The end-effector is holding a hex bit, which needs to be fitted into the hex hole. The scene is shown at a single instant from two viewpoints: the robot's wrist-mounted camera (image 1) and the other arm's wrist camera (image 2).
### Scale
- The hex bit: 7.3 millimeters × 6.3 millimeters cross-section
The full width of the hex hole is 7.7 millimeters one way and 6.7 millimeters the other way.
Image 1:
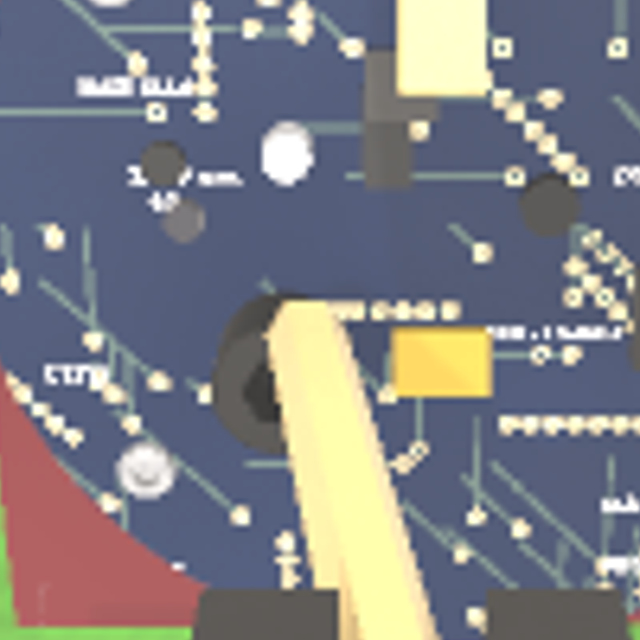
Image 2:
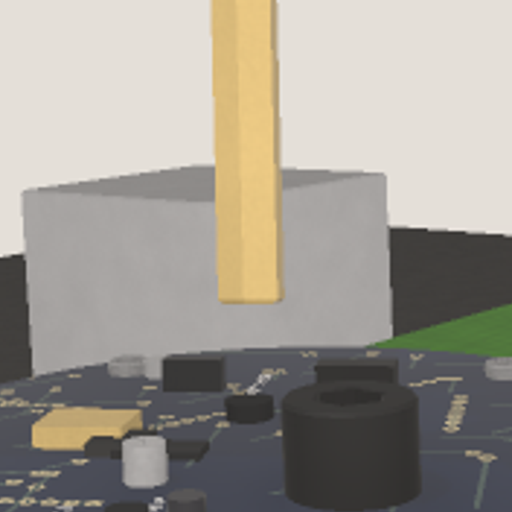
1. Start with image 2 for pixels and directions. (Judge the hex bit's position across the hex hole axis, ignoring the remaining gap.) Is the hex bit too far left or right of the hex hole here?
left
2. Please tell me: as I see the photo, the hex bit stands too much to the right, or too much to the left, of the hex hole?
Too much to the left
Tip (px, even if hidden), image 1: (305, 331)
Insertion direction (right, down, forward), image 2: [0.05, 0.99, 0.12]
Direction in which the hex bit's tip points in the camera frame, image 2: [0.02, 1.00, -0.02]
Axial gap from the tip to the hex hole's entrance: 8.9 mm
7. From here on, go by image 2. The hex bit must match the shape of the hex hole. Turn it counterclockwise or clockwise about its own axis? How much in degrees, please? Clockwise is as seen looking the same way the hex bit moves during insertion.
0°
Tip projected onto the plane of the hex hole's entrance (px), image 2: (255, 386)
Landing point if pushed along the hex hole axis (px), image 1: (310, 295)
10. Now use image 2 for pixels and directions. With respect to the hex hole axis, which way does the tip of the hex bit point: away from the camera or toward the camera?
Toward
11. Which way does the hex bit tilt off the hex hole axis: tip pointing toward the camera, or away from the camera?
Toward
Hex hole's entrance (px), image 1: (280, 393)
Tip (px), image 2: (251, 303)
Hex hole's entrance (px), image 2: (348, 395)
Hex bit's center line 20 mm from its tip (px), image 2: (246, 111)
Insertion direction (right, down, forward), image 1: [-0.01, -0.46, 0.89]
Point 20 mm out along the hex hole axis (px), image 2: (340, 198)
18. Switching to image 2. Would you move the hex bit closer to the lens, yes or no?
Yes
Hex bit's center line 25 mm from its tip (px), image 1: (334, 448)
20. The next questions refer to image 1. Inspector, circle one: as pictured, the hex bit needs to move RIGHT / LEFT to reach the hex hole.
Left
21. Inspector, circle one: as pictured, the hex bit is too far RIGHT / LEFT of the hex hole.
Right
